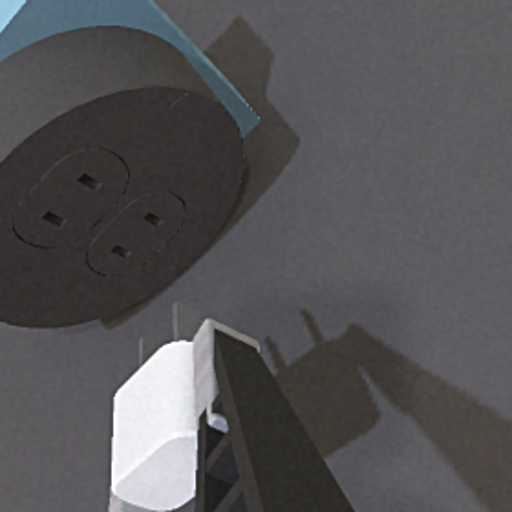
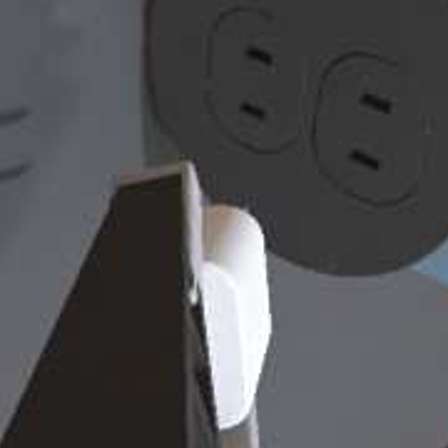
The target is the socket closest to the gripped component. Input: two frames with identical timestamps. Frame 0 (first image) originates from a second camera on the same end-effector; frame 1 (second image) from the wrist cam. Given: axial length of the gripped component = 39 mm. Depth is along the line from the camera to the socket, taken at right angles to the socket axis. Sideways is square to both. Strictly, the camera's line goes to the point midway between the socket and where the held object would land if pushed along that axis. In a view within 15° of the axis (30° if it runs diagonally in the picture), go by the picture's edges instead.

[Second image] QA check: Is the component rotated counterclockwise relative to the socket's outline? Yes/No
Yes

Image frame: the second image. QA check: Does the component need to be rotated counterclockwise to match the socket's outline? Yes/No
No

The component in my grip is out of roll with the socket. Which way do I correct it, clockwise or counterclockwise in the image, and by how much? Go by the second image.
Clockwise, by 15°.

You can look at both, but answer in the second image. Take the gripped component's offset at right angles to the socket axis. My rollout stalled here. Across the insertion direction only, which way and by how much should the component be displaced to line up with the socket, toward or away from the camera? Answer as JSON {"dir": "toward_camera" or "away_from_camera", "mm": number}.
{"dir": "toward_camera", "mm": 3.1}

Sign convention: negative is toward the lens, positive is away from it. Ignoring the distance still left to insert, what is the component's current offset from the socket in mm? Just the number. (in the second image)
3.1

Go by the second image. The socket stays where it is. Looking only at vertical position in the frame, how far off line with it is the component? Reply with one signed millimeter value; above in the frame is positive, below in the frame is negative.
-2.3 mm

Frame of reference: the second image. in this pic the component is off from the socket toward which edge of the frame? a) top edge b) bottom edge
b

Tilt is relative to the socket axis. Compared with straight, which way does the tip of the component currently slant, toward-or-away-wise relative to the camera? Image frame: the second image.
Away from the camera

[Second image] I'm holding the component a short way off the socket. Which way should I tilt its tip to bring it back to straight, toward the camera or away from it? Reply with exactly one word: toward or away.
toward
